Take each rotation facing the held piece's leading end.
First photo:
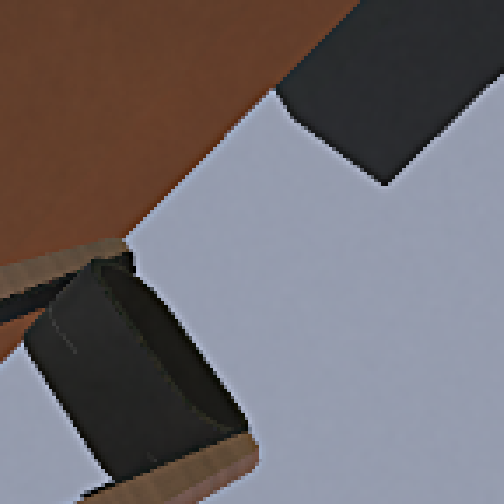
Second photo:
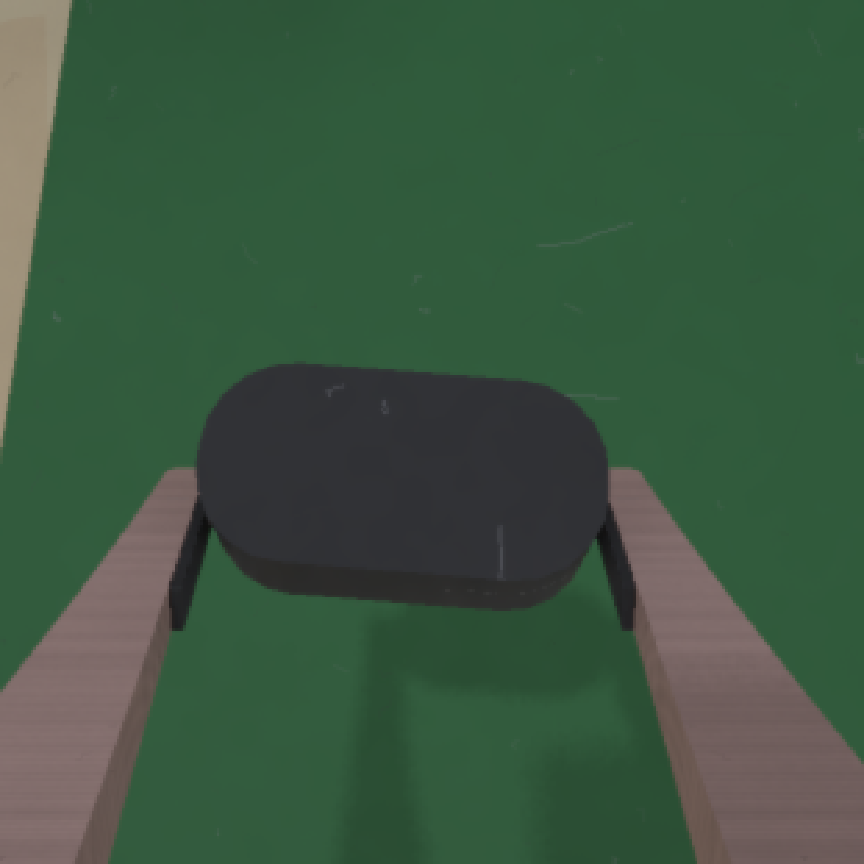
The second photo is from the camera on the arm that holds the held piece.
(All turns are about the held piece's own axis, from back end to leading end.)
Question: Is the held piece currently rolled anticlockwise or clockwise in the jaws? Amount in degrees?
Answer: anticlockwise, 5 degrees
